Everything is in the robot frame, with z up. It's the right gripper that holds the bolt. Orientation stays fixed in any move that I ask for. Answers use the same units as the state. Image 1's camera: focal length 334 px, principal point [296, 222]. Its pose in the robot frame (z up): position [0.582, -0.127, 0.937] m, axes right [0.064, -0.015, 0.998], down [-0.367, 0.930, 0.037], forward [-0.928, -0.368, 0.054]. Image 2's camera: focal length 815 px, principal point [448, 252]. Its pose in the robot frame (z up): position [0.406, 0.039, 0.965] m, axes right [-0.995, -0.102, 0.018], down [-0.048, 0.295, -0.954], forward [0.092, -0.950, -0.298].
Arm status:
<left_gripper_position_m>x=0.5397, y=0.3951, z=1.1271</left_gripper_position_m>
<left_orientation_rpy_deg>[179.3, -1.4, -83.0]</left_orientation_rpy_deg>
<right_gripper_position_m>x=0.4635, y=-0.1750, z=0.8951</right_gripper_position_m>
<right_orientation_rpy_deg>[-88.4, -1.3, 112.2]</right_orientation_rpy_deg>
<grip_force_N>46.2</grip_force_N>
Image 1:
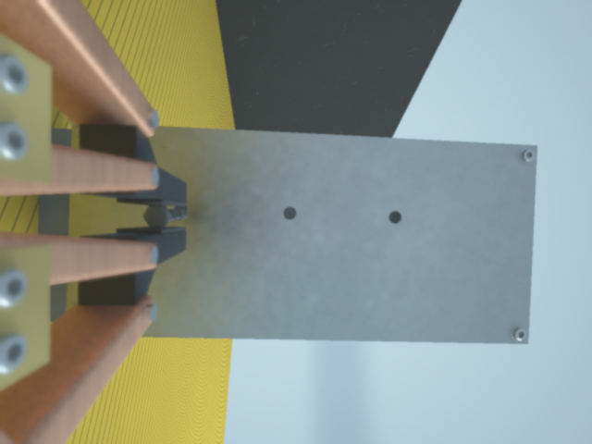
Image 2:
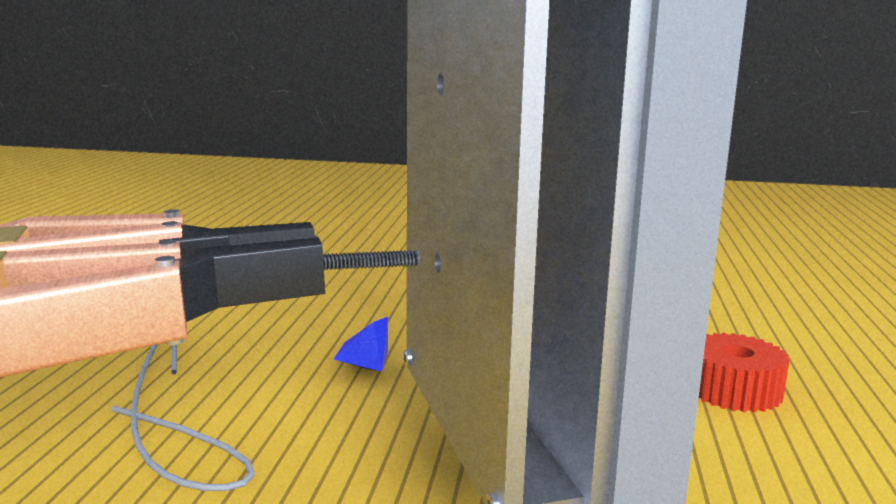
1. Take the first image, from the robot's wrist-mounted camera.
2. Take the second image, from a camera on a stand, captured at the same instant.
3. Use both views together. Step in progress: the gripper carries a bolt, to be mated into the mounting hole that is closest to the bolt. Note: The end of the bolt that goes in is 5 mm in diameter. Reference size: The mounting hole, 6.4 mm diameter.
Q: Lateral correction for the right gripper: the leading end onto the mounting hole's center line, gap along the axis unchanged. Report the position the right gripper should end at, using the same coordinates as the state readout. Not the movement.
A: x=0.4644, y=-0.1772, z=0.8924
